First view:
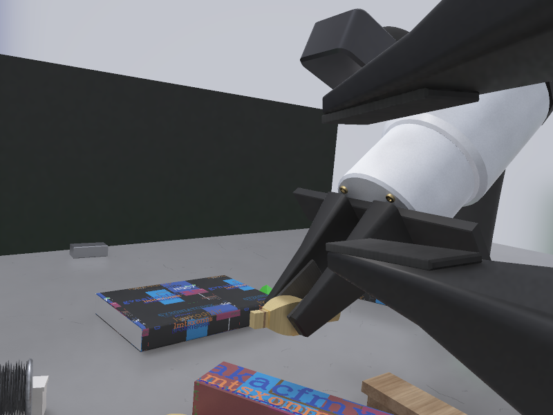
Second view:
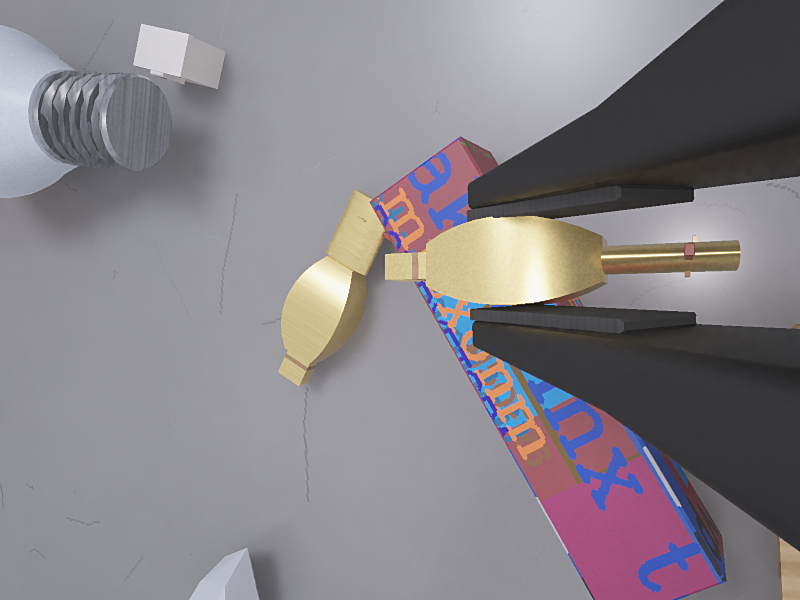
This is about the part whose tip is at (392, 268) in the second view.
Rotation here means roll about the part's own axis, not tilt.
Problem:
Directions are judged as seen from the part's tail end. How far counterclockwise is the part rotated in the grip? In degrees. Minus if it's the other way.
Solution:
-4

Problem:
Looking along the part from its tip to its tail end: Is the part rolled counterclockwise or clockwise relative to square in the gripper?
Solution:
Counterclockwise

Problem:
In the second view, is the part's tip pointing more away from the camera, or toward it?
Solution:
Away
